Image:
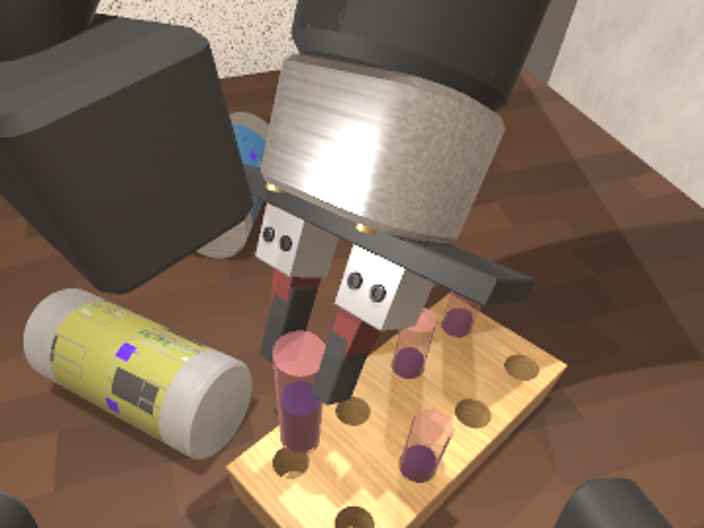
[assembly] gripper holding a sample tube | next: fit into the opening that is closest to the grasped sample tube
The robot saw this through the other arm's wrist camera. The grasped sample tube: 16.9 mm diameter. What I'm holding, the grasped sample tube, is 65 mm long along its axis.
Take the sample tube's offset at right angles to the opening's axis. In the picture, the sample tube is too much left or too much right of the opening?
Too much right

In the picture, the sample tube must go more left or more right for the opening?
More left

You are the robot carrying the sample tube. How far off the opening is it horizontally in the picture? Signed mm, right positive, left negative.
+5 mm

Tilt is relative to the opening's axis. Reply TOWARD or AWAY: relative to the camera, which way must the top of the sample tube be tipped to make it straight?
AWAY

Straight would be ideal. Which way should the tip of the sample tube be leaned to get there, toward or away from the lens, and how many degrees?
Toward the lens, 6°

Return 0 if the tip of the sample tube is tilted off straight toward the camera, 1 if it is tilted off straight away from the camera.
1

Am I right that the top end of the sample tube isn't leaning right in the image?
No

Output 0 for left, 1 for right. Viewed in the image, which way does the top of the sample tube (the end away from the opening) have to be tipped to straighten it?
0

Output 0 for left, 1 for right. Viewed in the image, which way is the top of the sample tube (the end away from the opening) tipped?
1

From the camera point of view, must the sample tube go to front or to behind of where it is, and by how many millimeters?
To behind, 3 mm
